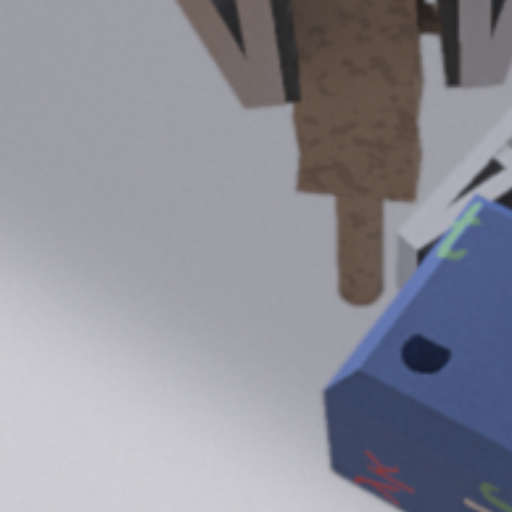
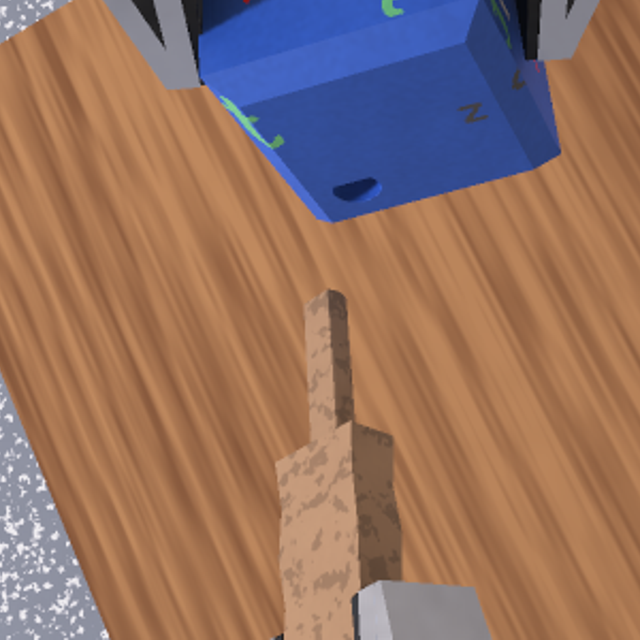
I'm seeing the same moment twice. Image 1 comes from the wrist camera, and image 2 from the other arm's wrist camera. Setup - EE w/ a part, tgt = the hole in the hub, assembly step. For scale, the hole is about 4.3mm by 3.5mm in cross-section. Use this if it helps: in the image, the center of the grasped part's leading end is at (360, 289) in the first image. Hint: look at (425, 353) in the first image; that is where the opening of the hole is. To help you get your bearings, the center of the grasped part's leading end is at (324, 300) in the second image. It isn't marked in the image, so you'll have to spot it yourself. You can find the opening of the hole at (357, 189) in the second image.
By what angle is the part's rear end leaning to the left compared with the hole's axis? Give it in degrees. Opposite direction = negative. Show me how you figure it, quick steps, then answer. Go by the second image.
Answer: Tip at (324, 300)
20 mm back along its center line: (337, 514)
If it were straight, that would be at (341, 519)
The difference has a component of 3.3 px to the left
At about 12.44 px/mm, that's 3.3 / 12.44 = 0.3 mm
Its rear end leans asin(0.3 / 20) = 1° that way, so its tip points to the right
So: 1

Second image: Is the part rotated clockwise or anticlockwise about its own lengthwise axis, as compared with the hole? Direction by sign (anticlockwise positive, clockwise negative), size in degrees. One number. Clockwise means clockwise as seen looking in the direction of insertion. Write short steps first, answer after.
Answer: Across its tip, its midline runs from (311, 294) to (337, 305)
Matched to the hole, that would run from (318, 292) to (331, 307)
So it's rolled about 26° anticlockwise
So: 26

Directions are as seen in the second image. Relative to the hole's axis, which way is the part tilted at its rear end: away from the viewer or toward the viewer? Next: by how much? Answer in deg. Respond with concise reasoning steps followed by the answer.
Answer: If it were straight, the part would be seen about 62° from end-on
It's seen about 59° from end-on
Its rear end leans 62 - 59 = 3° toward the viewer, so its tip points away from the viewer
So: 3 degrees toward

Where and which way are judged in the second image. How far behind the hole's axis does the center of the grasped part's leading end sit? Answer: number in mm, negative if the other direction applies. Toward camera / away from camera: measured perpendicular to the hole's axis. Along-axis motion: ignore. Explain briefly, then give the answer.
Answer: The second image: tip at (324, 300), hole at (357, 189)
The first image: tip at (360, 289), hole at (425, 353)
Let g be the gap along the axis, d the offset away from the second image's camera, and s the offset to the right in the second image
s ≈ -3.7 mm
In the second image it looks 9.4 mm out along the axis: 0.85 g + 0.53 d + 0.01 s = 9.4
In the first image it looks 5.4 mm out along the axis: 0.55 g - 0.51 d - 0.66 s = 5.4
Solving: g = 8.8 mm, d = 3.7 mm
So: 3.7

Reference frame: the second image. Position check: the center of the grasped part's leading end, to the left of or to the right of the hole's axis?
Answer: left
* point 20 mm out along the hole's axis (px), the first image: (421, 209)
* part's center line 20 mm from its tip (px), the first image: (359, 123)
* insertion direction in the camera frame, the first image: [0.04, 0.63, 0.77]
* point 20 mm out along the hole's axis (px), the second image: (376, 396)
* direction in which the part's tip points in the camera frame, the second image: [-0.09, -0.79, 0.60]
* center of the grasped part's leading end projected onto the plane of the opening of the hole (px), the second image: (318, 215)
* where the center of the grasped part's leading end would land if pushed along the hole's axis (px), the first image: (365, 348)

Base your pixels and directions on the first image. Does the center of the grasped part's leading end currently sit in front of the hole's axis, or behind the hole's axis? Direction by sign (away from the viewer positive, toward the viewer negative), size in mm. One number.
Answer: 0.8

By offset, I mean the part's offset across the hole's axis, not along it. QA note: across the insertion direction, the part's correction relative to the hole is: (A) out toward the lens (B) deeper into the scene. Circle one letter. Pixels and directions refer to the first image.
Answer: A

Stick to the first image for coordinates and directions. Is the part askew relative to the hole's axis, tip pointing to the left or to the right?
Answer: left

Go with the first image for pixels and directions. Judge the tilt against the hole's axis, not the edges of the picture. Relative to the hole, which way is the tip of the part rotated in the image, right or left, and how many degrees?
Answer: Left, 2 degrees
